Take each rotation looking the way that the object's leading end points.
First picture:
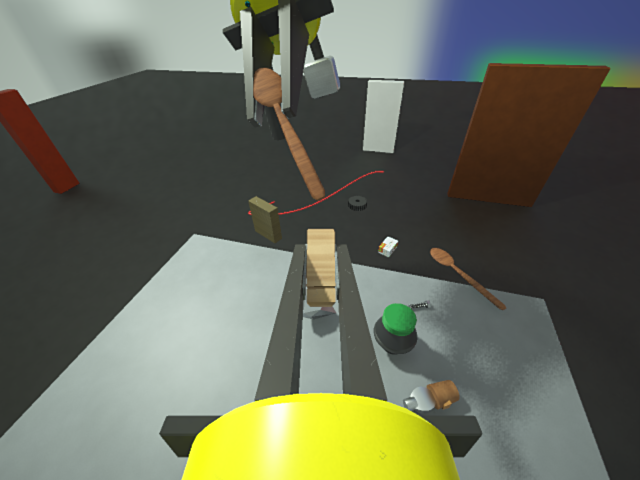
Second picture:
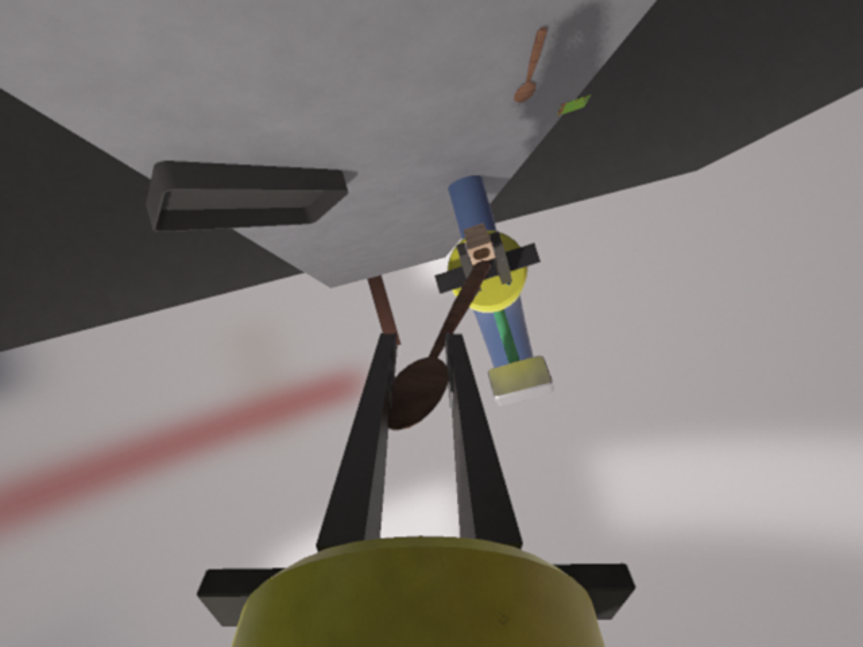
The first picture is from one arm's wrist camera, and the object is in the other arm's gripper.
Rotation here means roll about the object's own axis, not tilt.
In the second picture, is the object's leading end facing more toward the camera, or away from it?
away
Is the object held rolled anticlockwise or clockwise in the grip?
anticlockwise
